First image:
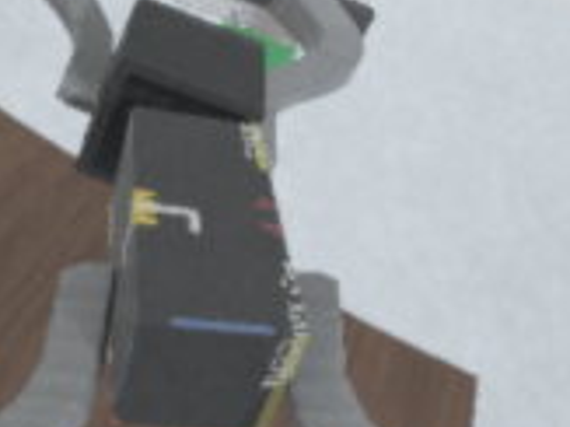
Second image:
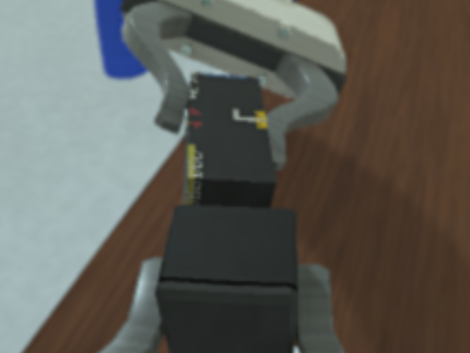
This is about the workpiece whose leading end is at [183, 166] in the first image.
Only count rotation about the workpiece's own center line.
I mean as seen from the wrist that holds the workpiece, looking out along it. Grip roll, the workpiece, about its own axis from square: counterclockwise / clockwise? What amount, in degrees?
clockwise, 14.4°

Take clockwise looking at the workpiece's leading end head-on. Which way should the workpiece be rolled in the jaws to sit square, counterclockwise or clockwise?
clockwise

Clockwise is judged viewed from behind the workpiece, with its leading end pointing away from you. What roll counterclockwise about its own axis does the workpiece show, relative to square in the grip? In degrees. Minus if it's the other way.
-14.4

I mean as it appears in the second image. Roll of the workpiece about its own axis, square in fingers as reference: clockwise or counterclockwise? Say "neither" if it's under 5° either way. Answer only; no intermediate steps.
counterclockwise
